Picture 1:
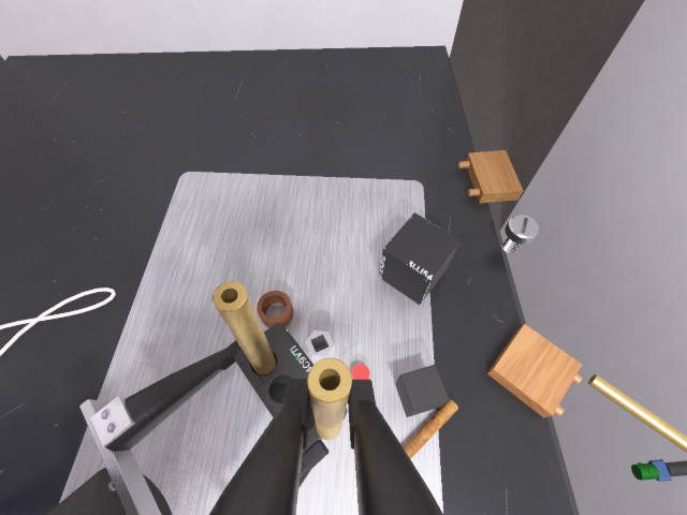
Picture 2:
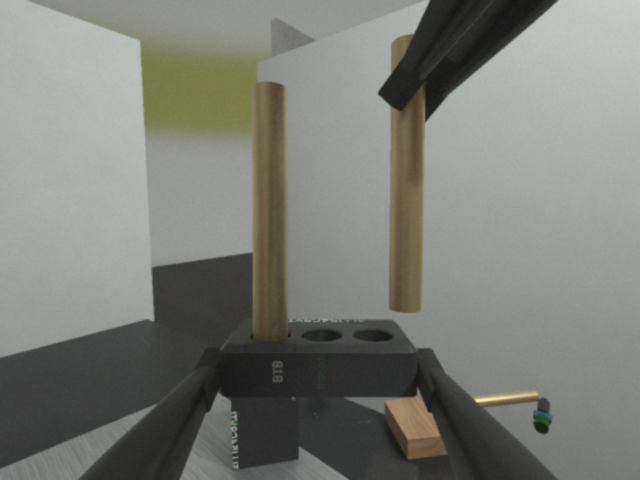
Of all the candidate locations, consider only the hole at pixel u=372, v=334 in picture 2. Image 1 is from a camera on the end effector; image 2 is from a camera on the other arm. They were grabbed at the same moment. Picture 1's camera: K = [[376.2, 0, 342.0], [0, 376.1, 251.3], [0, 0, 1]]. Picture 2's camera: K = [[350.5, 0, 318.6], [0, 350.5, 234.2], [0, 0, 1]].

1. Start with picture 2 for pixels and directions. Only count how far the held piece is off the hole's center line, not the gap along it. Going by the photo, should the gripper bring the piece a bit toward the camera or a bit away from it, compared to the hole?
A bit toward the camera, 9.3 mm.

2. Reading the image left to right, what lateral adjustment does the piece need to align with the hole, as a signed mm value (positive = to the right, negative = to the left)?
-11.1 mm

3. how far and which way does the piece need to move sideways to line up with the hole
11.1 mm left
